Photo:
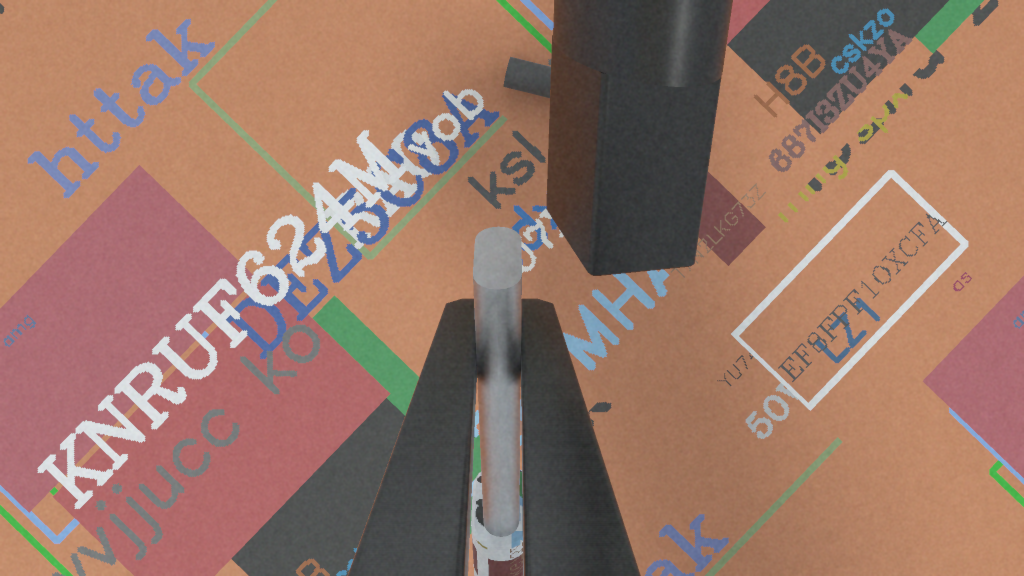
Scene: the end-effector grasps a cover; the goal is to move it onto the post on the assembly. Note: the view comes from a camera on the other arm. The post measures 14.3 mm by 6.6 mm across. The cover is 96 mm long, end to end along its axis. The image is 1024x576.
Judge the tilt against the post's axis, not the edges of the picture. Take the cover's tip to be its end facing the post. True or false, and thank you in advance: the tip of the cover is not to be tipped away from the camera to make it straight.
False
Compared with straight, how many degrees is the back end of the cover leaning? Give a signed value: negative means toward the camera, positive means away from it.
+11°
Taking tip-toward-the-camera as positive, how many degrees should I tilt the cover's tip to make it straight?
-11 degrees
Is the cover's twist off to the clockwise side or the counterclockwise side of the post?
counterclockwise
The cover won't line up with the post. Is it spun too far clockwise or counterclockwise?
It's spun 13° too far counterclockwise.
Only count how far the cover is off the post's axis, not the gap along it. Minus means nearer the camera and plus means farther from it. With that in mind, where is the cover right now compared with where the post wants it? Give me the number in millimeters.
+2 mm
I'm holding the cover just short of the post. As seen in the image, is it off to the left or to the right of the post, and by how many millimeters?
To the right, 16 mm
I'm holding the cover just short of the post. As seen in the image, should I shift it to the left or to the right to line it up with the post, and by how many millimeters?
To the left, 16 mm
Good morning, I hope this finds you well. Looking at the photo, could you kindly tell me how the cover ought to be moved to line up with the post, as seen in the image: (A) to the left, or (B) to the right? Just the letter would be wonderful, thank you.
A
